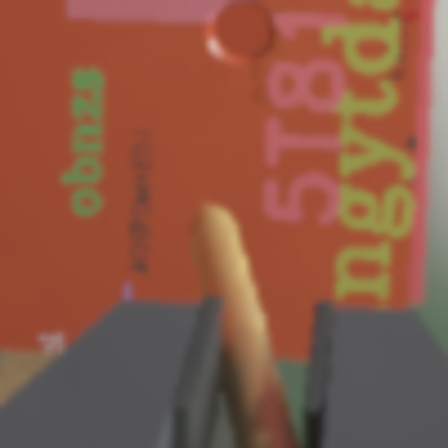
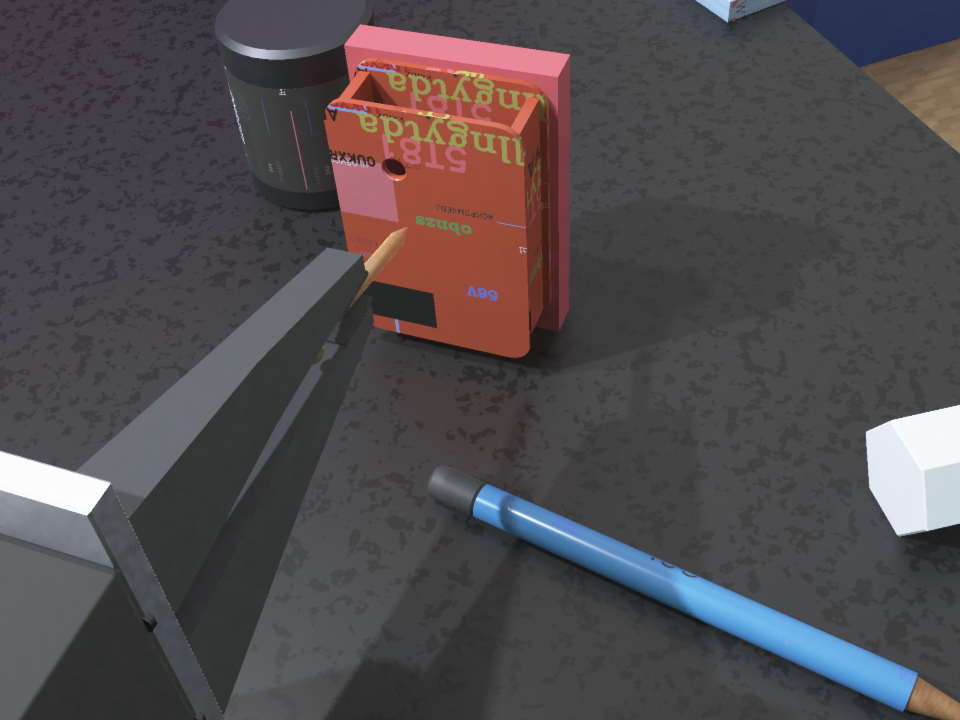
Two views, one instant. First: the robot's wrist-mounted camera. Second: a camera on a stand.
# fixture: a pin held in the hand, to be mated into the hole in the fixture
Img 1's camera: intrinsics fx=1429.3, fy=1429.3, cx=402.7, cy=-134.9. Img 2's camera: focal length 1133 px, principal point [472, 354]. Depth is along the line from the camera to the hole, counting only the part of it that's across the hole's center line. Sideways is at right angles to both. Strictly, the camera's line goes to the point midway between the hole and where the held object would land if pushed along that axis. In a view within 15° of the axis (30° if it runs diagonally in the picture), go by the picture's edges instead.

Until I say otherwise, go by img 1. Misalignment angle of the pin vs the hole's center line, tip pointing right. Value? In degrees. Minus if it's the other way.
-12
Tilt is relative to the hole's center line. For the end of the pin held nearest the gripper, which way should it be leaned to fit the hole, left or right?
left
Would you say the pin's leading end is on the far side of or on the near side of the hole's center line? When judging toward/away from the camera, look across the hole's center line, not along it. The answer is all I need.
far side
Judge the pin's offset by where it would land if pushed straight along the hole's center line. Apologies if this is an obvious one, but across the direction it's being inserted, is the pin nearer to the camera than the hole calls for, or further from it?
further
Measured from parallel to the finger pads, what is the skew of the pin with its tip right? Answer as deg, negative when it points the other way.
-12
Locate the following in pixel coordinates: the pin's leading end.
[204, 205]
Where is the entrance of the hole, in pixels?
[240, 31]
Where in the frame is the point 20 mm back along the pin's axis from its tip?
[228, 298]
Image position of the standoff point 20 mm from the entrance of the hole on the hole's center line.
[219, 84]
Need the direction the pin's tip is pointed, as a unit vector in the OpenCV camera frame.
[-0.23, -0.13, 0.96]
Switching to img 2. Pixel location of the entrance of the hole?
[393, 169]
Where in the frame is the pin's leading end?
[406, 228]
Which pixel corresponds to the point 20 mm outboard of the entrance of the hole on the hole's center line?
[362, 217]
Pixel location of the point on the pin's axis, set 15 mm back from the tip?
[382, 256]
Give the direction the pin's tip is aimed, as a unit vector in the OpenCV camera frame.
[0.34, -0.54, 0.77]
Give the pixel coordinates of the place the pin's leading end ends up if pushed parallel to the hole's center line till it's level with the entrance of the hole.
[435, 180]
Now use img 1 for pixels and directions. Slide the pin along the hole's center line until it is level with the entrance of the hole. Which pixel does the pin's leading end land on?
[227, 138]
